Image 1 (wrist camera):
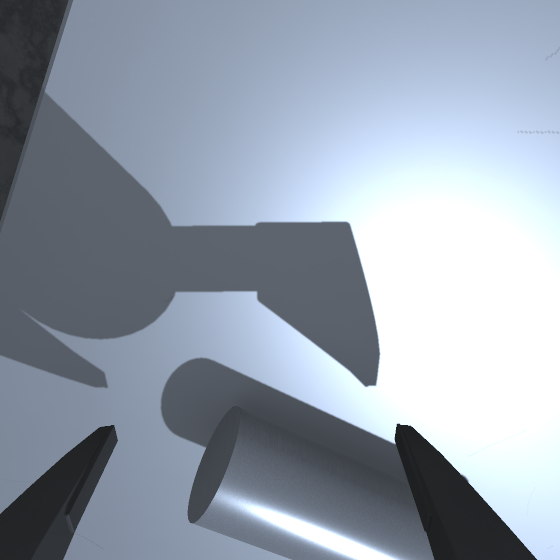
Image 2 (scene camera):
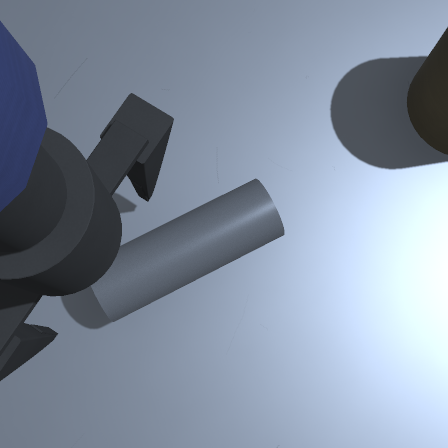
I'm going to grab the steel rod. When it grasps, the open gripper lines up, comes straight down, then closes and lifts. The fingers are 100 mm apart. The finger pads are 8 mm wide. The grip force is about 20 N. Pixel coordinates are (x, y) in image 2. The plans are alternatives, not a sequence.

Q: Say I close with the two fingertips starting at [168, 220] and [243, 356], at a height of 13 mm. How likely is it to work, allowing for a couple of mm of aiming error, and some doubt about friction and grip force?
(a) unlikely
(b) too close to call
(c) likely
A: c

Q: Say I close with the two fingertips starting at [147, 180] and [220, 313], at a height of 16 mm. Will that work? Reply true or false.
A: true

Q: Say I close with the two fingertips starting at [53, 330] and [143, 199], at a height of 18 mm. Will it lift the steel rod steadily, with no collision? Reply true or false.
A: false

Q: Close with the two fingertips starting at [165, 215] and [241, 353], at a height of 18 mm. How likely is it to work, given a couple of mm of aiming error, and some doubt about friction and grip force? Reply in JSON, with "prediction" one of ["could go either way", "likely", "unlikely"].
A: {"prediction": "likely"}
